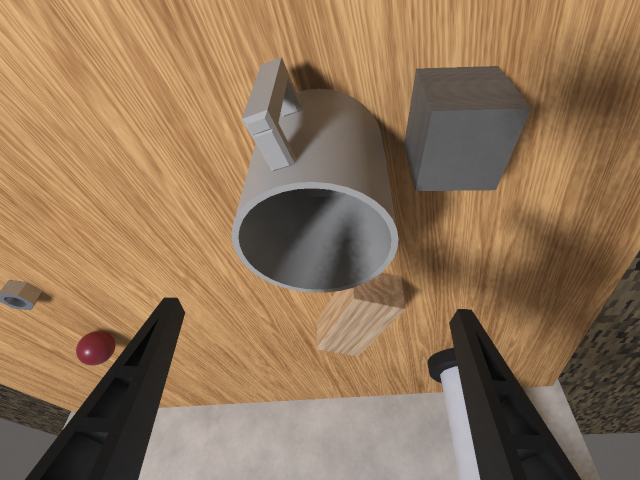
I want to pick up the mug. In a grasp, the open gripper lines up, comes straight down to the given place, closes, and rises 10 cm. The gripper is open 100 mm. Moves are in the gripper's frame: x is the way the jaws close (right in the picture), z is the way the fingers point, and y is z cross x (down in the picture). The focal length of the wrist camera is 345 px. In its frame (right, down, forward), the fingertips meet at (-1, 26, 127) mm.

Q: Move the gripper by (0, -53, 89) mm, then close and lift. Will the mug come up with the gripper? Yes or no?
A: No

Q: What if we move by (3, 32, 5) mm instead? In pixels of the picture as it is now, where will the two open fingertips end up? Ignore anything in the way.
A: (210, 334) and (434, 343)

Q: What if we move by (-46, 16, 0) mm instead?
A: (77, 321) and (325, 331)

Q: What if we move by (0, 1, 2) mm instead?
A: (183, 302) and (451, 313)

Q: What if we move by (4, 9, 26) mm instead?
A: (213, 264) and (441, 273)

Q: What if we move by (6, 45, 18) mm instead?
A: (229, 322) and (428, 330)

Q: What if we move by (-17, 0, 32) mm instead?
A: (163, 239) and (396, 248)
